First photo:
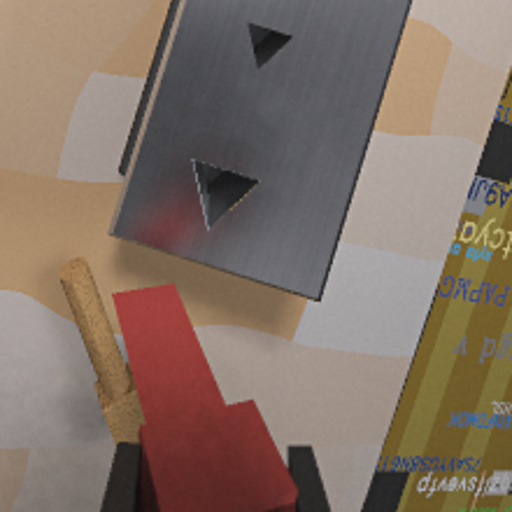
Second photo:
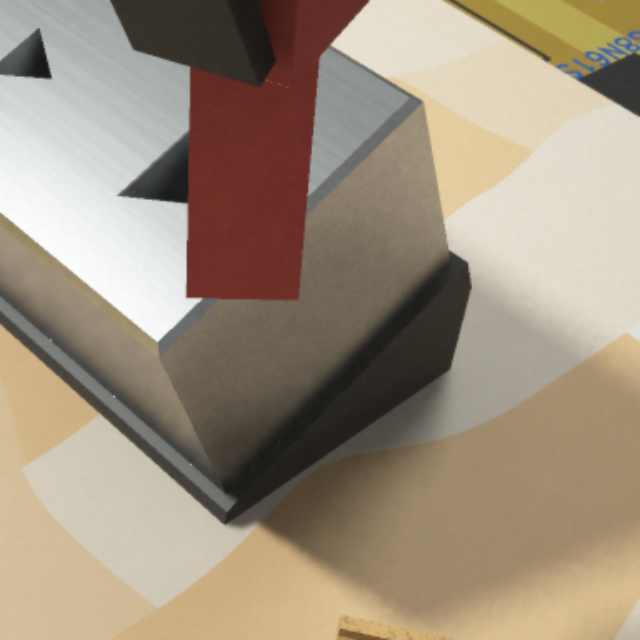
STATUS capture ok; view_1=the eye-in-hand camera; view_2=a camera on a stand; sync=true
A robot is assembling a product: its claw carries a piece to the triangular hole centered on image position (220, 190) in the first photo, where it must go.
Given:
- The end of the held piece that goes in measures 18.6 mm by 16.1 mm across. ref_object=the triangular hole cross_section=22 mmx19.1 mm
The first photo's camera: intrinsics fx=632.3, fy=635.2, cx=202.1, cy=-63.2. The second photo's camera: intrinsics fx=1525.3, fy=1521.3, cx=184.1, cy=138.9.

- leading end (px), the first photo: [142, 305]
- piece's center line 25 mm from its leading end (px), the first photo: [163, 368]
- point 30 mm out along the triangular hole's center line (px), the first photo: [223, 233]
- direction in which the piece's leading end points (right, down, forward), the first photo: [-0.30, -0.08, 0.95]
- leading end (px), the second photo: [241, 276]
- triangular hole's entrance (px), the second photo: [182, 173]
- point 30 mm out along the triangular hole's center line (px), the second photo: [143, 74]
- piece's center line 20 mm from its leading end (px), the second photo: [246, 187]
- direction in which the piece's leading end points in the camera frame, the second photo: [-0.01, 0.76, 0.64]
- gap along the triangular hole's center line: 14.1 mm
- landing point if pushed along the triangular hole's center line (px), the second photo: [257, 318]
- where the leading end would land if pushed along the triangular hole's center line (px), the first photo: [147, 280]
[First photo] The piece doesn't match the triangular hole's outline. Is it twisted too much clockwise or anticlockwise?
anticlockwise
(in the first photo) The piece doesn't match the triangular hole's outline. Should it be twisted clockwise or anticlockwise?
clockwise
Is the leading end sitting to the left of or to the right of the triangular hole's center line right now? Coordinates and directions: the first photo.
left
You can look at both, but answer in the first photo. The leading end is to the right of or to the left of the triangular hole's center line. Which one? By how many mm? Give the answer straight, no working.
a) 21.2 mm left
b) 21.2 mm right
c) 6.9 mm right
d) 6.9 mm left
a
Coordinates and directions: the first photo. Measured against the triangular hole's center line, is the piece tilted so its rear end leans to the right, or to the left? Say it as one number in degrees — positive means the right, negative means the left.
+18
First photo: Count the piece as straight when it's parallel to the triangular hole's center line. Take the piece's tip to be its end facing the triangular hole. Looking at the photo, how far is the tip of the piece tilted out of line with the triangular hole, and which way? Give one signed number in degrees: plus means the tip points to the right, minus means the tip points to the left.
-18°
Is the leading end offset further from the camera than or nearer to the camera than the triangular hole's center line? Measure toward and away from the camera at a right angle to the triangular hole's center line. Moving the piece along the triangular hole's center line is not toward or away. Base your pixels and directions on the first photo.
further
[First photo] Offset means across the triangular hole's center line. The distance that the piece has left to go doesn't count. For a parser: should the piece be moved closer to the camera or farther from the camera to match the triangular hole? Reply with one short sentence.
It should be moved closer to the camera.
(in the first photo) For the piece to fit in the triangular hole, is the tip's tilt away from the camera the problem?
No
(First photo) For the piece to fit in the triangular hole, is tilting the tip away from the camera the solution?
Yes
